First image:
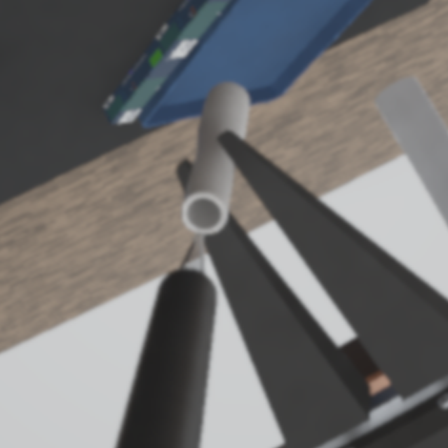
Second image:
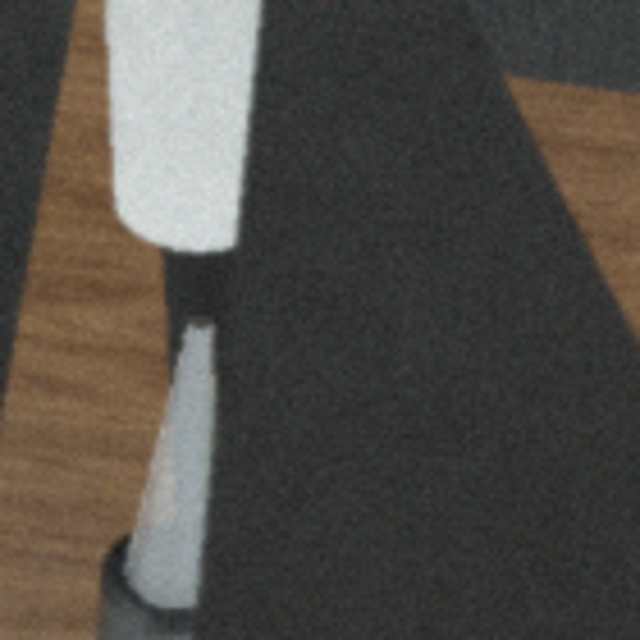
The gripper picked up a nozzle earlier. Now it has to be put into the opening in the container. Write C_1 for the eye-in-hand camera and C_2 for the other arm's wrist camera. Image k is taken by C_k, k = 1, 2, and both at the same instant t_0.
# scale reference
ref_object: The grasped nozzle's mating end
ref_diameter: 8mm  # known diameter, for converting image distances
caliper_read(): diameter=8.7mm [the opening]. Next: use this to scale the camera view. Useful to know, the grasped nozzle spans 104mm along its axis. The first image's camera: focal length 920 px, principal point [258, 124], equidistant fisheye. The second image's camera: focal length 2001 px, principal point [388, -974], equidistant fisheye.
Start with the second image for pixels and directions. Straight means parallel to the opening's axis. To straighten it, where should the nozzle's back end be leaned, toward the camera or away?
It should be leaned toward the camera.
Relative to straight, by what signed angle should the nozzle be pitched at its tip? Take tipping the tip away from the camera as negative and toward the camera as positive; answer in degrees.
-5°
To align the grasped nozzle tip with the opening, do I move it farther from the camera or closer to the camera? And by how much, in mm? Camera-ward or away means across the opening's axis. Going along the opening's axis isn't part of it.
Closer, 0.2 mm
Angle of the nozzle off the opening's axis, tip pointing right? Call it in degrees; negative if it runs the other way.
5
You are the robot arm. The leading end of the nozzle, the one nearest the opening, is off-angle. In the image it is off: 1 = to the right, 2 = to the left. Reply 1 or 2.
1
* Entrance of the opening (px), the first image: [203, 213]
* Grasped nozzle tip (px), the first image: [199, 235]
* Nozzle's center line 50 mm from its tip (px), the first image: [180, 329]
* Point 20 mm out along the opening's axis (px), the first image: [195, 251]
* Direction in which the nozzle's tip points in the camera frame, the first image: [0.01, -0.23, 0.97]
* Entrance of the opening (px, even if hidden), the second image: [198, 202]
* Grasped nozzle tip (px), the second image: [200, 322]
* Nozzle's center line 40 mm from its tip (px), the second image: [170, 610]
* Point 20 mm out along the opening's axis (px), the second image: [204, 394]
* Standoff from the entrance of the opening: 12.3 mm
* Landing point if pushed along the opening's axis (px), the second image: [197, 201]
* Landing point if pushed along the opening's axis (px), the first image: [203, 213]
